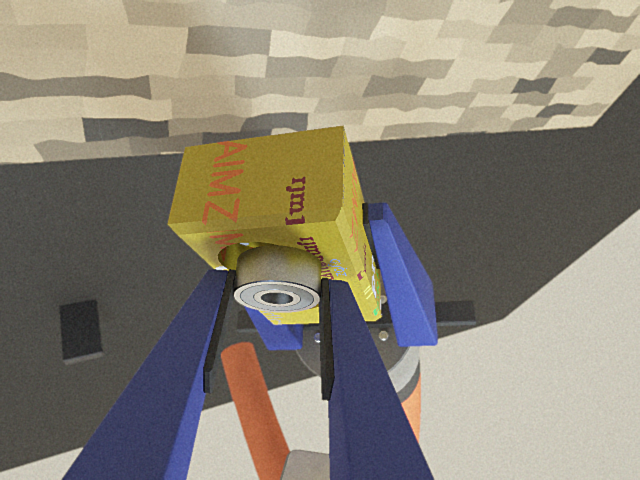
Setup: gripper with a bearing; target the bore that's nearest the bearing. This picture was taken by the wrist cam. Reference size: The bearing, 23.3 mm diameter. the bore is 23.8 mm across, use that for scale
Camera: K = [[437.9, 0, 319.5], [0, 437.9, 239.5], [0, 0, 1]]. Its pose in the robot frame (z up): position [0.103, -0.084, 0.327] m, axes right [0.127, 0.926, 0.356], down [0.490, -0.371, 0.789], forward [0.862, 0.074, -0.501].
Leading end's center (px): (279, 264)
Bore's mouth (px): (261, 261)
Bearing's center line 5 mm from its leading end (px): (278, 281)
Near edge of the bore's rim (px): (262, 242)
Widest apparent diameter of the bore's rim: 86 px
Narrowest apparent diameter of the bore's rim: 36 px
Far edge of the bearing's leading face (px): (277, 281)
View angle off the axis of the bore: 65°
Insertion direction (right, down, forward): [0.04, -0.88, 0.47]
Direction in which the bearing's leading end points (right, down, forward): [0.02, -0.88, 0.48]

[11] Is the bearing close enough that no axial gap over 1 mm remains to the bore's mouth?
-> Yes
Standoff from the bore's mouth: 0.4 mm
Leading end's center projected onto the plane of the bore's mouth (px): (279, 263)

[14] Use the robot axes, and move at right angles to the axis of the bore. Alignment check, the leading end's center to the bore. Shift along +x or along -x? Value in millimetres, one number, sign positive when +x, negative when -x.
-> -1.4

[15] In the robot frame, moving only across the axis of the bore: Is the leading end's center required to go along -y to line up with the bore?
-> Yes

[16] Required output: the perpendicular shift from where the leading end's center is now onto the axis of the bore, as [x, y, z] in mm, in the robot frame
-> [-1.4, -4.5, -1.9]

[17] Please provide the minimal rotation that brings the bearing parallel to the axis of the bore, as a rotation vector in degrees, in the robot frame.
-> [1, 0, 0]

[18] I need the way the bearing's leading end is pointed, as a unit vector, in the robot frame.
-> [-0.02, 0.38, -0.93]
